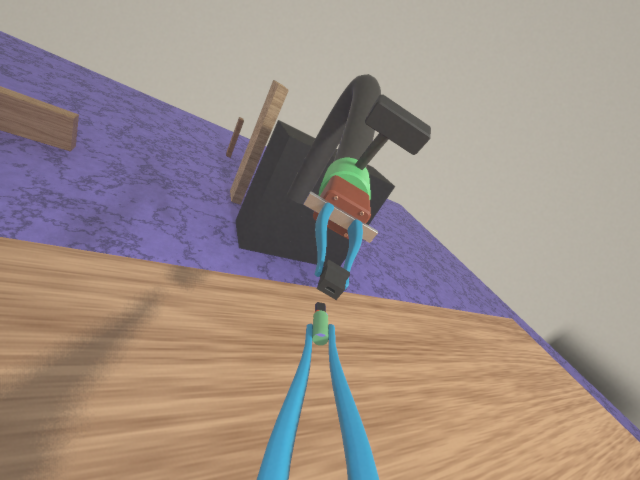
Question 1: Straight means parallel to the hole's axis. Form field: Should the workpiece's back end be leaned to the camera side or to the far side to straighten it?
The back end should be leaned 10° to the far side.
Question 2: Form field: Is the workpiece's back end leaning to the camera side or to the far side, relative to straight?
The back end leans 10° to the camera side.
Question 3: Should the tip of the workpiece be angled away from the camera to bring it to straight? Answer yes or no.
no
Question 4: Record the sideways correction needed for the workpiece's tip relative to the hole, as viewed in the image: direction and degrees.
Right, 8°
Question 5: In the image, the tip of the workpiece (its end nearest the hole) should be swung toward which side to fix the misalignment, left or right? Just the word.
right
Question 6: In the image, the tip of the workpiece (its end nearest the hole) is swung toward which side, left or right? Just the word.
left
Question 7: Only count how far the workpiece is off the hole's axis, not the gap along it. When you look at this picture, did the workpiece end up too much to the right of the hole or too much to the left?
left
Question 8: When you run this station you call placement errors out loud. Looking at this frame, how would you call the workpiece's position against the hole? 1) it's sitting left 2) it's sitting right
1
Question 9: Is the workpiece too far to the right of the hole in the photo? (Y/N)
N
